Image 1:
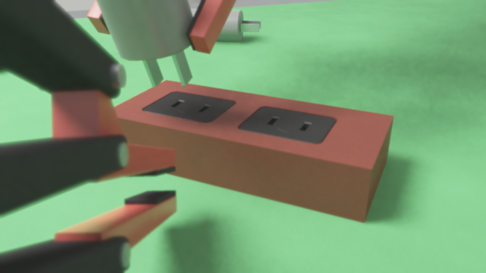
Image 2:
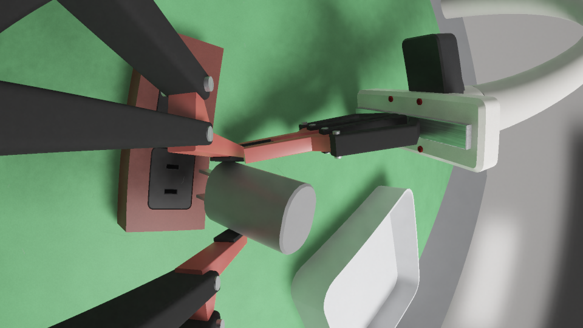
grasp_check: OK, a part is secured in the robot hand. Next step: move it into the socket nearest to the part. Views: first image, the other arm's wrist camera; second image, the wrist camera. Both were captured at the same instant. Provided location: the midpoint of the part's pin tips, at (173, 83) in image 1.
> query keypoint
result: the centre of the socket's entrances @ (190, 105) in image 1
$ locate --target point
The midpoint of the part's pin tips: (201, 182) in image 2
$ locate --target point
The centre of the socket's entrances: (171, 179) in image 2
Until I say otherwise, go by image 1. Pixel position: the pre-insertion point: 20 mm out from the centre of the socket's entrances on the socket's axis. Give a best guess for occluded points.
(187, 57)
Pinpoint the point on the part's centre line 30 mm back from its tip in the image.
(144, 5)
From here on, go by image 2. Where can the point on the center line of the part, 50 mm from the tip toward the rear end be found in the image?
(283, 214)
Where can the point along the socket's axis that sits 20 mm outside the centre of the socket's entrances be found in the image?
(188, 183)
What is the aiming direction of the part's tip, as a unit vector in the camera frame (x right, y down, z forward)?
[-0.83, -0.22, 0.51]
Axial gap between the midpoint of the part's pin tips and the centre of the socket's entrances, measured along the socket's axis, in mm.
13 mm
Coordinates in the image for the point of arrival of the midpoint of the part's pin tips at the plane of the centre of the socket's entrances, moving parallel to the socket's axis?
(190, 180)
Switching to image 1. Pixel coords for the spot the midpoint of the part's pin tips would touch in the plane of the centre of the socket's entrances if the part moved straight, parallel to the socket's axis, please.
(175, 115)
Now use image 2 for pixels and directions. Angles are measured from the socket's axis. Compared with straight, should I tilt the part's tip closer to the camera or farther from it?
Farther from the camera.
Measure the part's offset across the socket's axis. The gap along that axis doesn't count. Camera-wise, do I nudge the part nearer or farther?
nearer
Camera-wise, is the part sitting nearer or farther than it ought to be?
farther
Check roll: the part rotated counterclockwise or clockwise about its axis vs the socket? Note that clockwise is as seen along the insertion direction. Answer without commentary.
counterclockwise
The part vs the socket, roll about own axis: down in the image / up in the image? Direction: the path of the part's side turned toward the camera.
down
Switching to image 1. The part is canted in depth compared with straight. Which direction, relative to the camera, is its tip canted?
Away from the camera
